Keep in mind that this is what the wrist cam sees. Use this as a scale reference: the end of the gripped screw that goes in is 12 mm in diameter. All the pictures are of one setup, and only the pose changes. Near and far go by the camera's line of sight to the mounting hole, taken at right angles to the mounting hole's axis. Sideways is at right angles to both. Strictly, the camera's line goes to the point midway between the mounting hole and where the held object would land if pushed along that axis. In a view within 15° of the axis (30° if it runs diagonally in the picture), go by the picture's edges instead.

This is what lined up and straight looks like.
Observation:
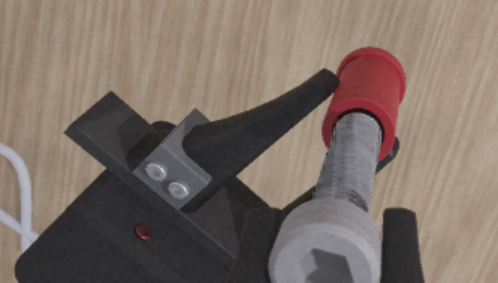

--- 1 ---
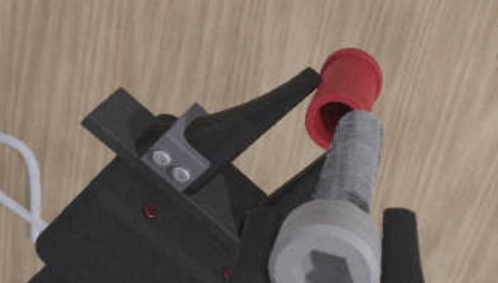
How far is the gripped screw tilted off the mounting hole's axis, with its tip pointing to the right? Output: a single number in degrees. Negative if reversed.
0
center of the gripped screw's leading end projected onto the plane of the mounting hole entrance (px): (369, 95)

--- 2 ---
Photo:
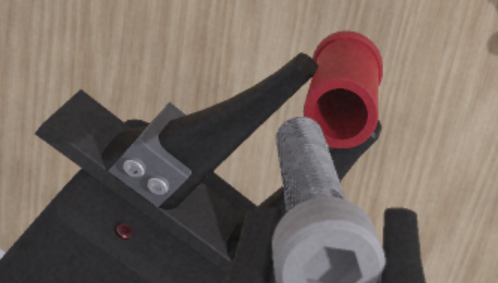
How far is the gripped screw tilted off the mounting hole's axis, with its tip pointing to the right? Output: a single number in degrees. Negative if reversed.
-10
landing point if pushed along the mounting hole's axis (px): (300, 135)

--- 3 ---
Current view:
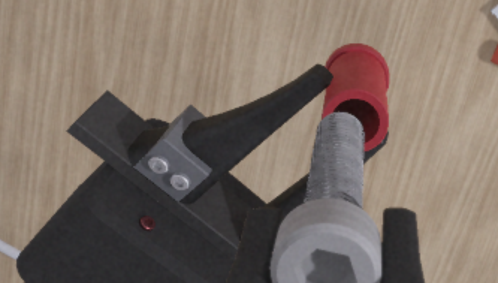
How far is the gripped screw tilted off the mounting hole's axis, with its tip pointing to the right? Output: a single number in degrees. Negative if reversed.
0
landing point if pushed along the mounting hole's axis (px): (342, 110)

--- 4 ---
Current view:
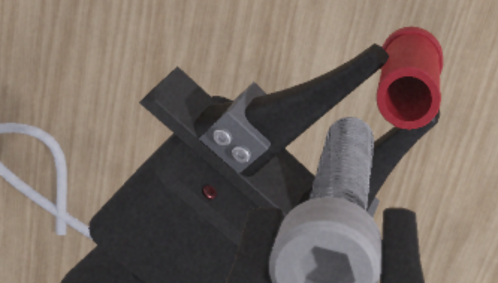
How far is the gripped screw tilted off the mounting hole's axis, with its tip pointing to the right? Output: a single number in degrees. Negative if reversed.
-2
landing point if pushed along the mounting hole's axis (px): (360, 103)

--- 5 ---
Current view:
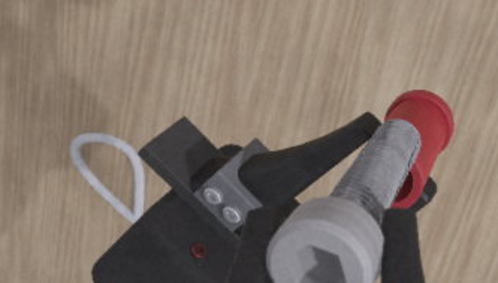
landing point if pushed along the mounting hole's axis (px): (398, 140)

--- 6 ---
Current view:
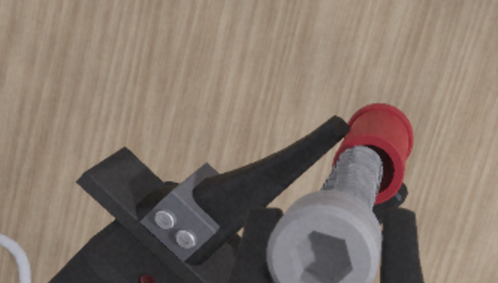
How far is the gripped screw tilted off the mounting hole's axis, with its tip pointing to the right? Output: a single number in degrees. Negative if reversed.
0
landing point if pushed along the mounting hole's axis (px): (360, 167)

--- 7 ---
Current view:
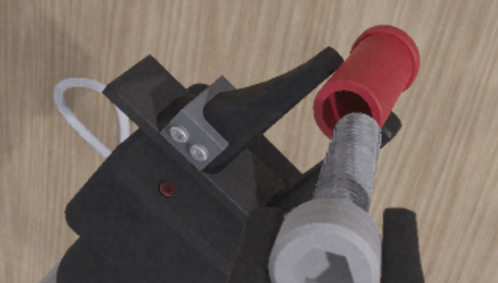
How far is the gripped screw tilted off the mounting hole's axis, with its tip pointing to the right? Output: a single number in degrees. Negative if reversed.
-10
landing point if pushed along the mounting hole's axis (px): (364, 124)
